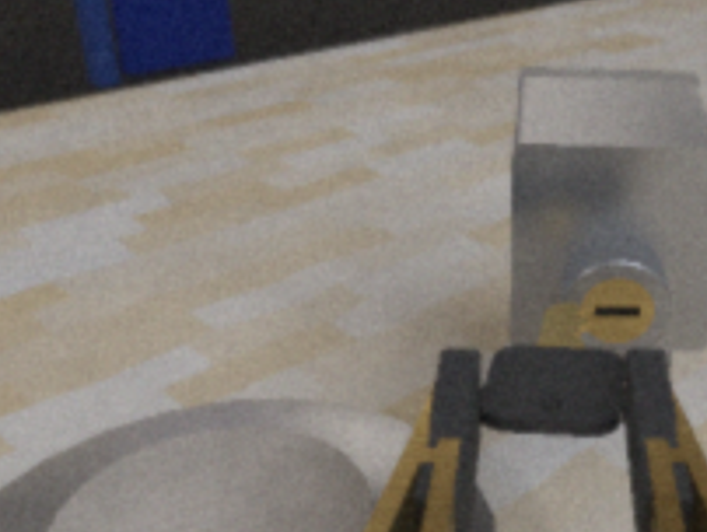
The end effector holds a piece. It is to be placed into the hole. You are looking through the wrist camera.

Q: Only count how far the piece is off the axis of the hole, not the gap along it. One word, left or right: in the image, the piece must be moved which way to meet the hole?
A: right
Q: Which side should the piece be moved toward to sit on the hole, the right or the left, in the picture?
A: right
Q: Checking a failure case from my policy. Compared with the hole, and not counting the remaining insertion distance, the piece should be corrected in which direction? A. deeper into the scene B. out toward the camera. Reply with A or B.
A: A
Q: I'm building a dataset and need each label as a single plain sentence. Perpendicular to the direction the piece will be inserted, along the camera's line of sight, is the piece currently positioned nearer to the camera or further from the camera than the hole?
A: It is positioned nearer to the camera.
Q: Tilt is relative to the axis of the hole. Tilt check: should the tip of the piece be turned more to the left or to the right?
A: left
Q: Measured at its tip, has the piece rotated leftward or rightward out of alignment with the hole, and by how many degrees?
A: Rightward, 6°
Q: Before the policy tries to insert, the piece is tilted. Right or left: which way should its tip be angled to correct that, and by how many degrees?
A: Left, 6 degrees
